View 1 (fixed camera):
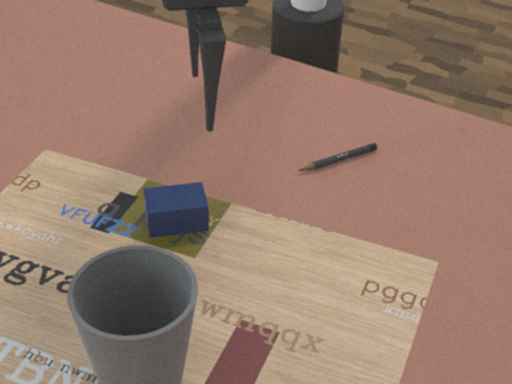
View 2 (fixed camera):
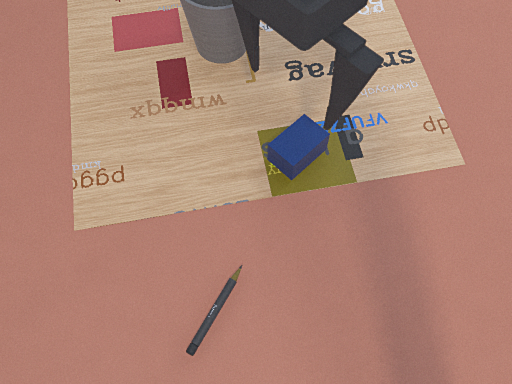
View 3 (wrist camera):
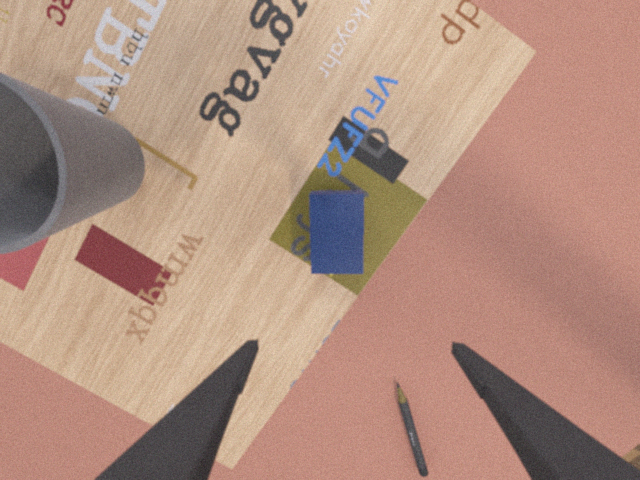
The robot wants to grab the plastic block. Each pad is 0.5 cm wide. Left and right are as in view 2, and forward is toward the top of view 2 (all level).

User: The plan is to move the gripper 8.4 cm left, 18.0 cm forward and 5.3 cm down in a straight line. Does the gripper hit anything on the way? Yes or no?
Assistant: Yes
